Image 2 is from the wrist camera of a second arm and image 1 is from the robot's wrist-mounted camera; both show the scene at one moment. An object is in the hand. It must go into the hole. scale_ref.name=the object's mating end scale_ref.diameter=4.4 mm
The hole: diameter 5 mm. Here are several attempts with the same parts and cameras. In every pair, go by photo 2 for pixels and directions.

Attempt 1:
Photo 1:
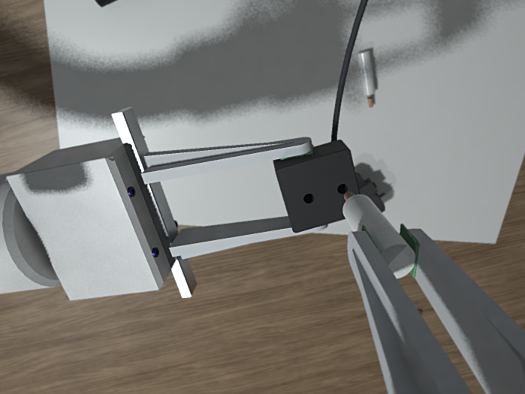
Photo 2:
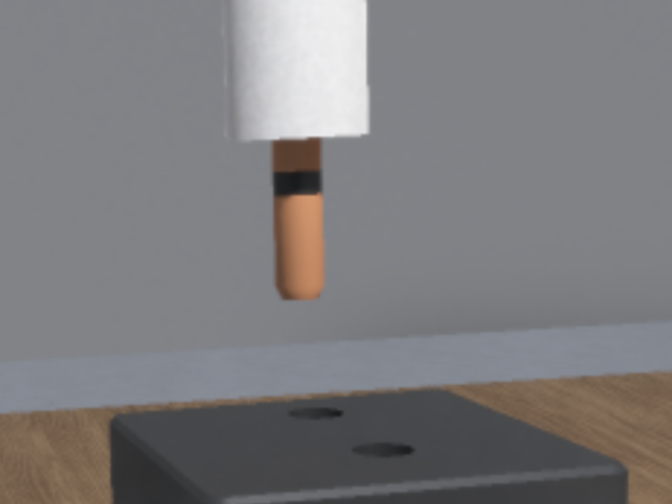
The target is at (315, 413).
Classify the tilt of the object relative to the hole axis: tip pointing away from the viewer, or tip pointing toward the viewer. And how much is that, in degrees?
toward, 2°
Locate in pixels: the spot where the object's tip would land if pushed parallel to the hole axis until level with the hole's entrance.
(302, 413)
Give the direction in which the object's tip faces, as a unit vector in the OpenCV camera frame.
[0.05, 0.99, 0.13]
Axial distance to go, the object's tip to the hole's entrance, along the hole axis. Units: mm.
10.6 mm

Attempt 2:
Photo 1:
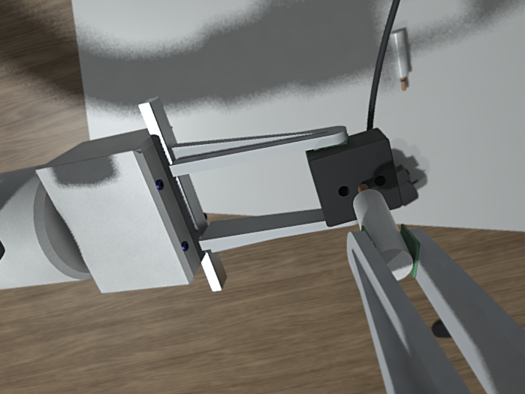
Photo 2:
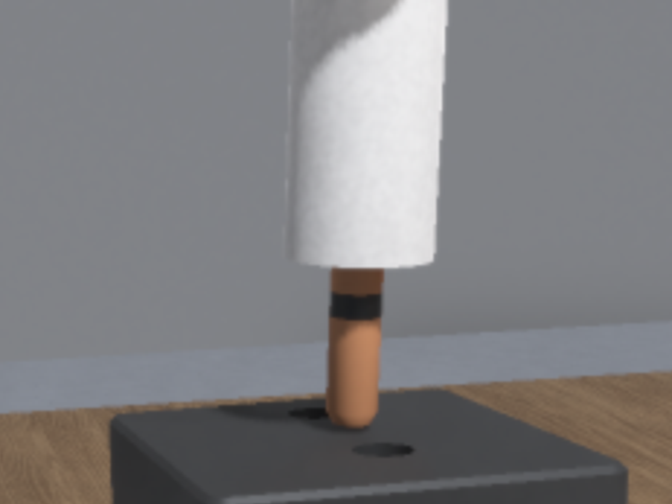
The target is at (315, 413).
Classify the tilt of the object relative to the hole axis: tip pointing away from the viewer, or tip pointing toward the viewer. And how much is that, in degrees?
away, 2°
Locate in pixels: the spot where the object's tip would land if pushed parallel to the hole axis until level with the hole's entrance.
(351, 430)
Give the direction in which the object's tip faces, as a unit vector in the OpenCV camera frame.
[0.01, 0.98, 0.21]
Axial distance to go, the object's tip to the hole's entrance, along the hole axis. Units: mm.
0.7 mm

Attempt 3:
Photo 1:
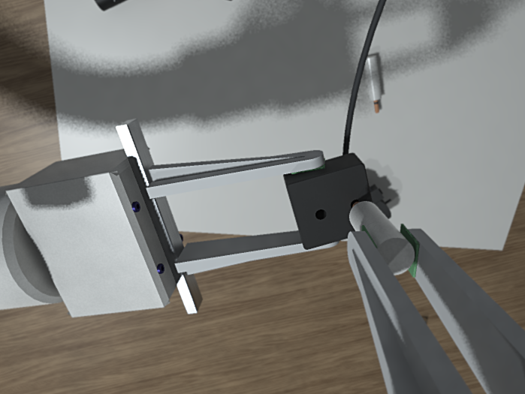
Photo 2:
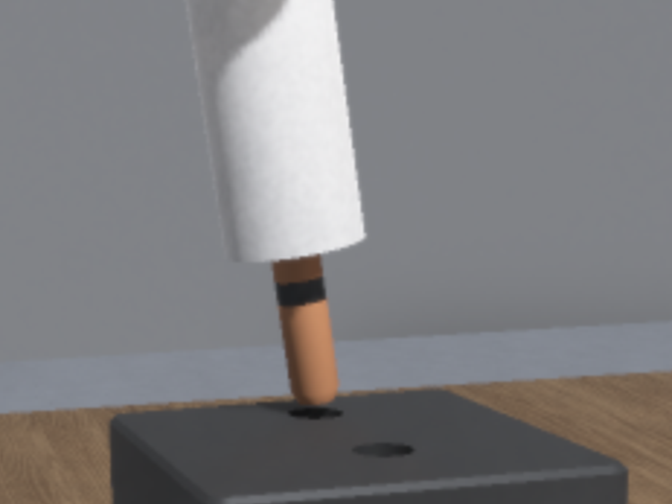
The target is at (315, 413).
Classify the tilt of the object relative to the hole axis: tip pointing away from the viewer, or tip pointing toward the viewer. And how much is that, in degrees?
away, 3°
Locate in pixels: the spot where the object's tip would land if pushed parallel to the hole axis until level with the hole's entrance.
(316, 412)
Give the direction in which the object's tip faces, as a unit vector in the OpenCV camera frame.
[0.19, 0.96, 0.20]
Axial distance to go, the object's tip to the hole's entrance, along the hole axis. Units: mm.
1.2 mm

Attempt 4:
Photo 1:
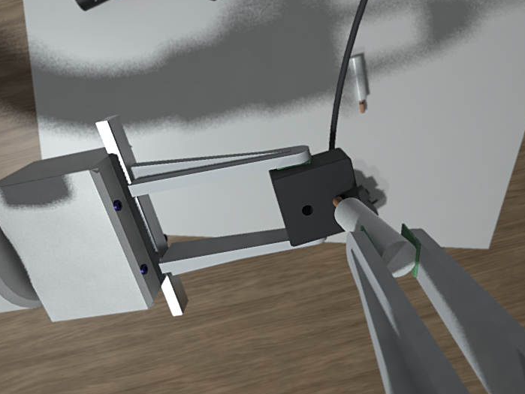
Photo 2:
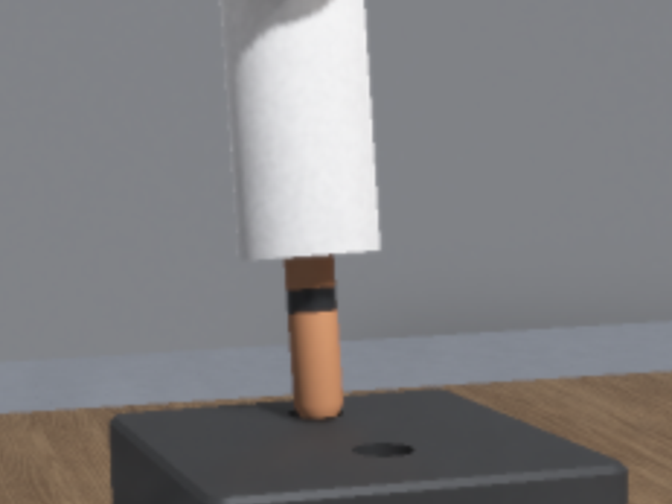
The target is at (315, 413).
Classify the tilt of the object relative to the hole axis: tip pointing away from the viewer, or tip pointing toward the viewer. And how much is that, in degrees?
toward, 6°
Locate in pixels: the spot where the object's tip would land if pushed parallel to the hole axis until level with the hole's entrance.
(319, 419)
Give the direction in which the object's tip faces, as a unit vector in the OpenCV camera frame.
[0.08, 1.00, 0.06]
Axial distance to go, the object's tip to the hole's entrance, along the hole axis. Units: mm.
0.3 mm

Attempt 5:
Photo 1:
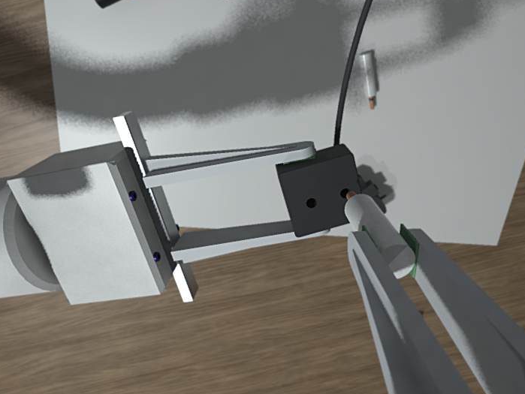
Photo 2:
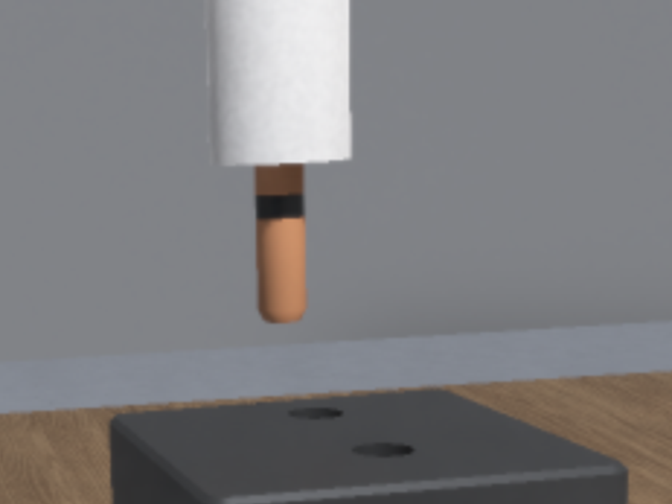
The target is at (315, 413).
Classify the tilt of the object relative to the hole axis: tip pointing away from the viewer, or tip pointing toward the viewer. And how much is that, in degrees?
toward, 1°
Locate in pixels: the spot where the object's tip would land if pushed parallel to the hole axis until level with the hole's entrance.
(283, 413)
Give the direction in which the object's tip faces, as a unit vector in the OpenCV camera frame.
[0.05, 0.99, 0.16]
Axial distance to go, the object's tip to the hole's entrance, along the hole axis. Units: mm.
8.7 mm
